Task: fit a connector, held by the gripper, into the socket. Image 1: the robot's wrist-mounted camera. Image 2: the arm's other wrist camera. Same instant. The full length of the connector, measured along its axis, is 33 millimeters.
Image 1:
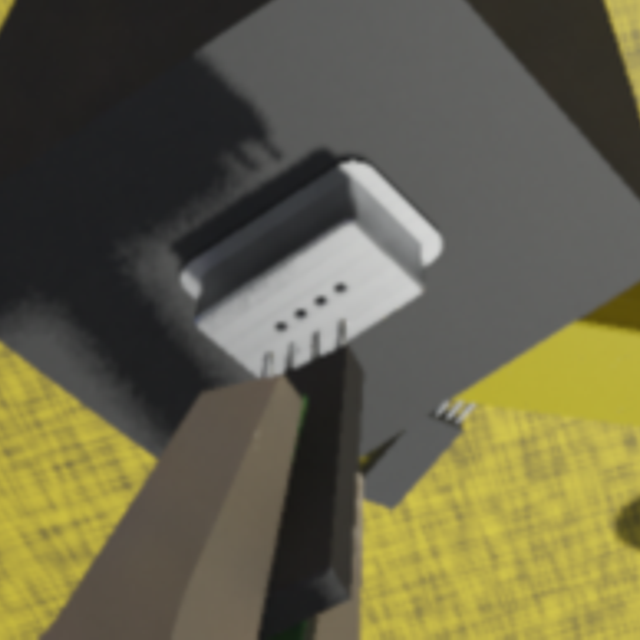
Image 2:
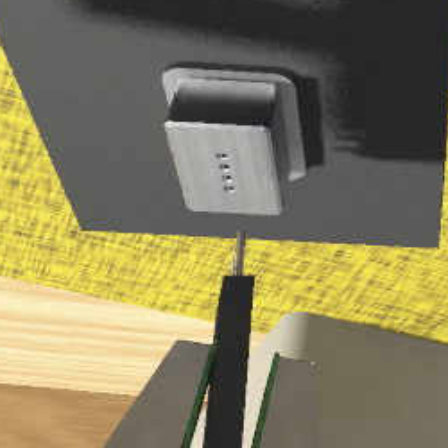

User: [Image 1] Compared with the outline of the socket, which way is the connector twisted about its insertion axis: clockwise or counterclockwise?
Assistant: It's twisted clockwise.

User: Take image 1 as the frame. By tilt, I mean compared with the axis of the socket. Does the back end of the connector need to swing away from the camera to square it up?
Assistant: Yes

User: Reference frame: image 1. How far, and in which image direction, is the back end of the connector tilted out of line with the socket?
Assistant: 2.2° to the left

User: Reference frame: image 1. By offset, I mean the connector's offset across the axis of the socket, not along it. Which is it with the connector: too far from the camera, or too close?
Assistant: Too close to the camera, 4.1 mm.
